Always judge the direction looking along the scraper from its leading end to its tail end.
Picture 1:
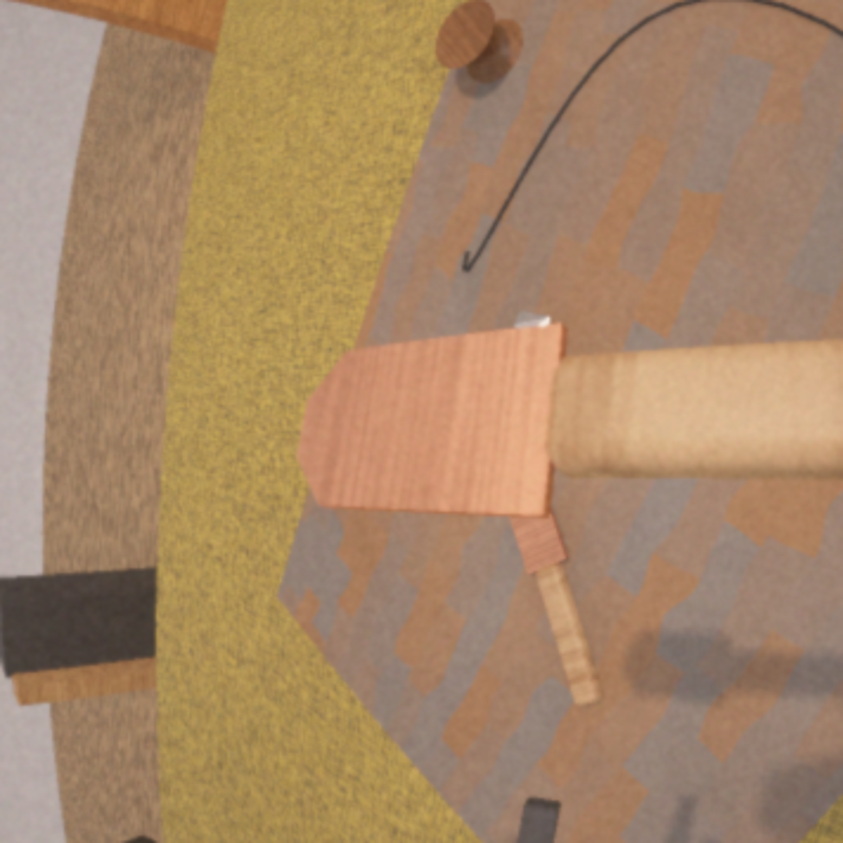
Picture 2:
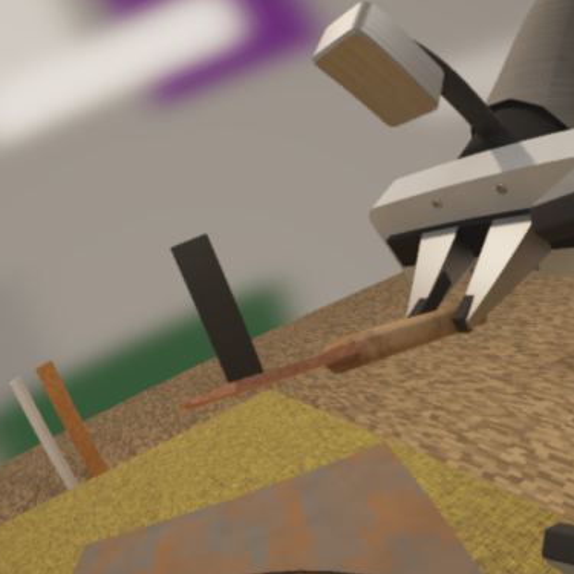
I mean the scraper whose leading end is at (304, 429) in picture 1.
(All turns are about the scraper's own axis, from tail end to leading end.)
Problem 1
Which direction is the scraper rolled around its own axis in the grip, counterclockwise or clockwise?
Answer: Counterclockwise
